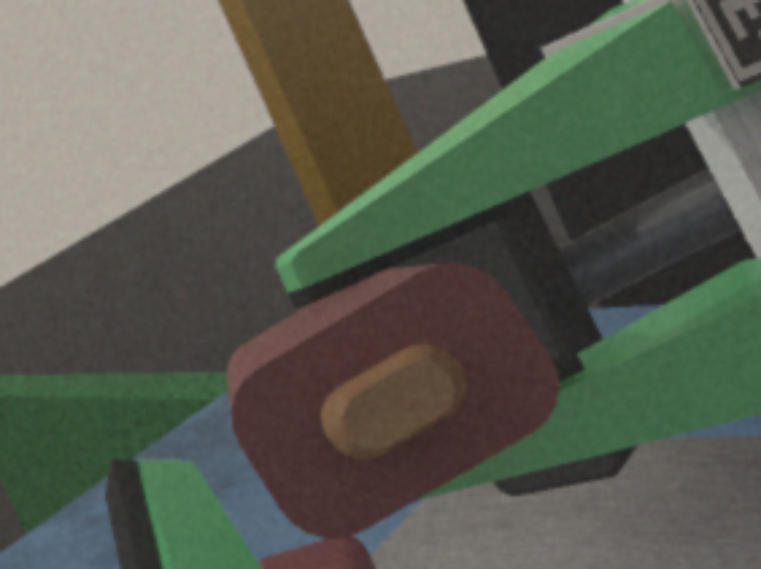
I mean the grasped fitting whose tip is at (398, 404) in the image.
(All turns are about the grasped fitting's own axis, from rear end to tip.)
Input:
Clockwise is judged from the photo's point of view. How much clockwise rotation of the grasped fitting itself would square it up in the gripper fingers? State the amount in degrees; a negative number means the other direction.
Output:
9
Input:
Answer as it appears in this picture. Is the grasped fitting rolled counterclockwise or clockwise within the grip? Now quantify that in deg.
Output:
9° counterclockwise
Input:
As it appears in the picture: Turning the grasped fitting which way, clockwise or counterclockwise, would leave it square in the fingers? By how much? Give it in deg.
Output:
9° clockwise
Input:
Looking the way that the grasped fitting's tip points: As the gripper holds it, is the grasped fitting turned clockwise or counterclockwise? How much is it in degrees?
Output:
9° clockwise
